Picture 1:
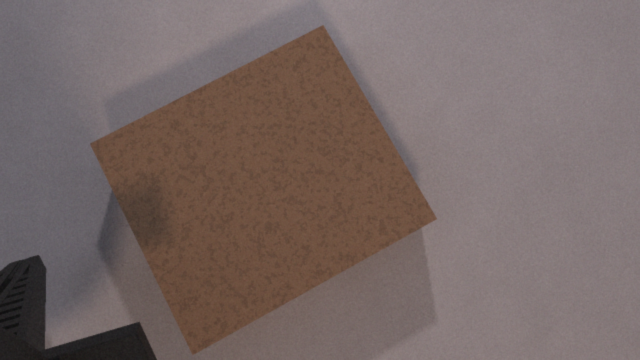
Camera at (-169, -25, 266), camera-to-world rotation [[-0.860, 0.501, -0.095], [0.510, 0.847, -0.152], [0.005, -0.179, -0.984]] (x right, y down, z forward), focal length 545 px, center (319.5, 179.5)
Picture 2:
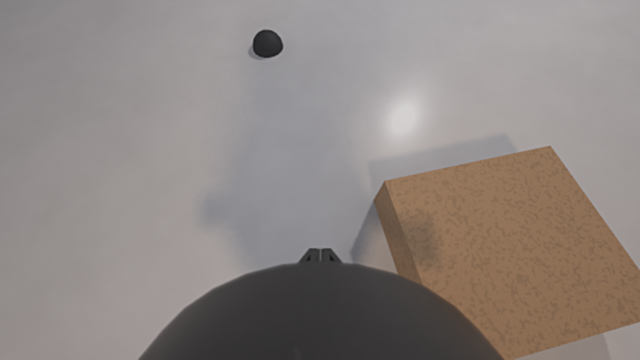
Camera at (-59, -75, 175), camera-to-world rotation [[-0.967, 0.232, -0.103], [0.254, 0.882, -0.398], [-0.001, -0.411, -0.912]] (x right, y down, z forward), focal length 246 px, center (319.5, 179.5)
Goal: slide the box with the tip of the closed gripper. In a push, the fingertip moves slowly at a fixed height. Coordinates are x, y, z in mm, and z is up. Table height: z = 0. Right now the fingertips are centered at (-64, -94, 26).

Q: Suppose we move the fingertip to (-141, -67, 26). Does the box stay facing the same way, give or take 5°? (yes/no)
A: no
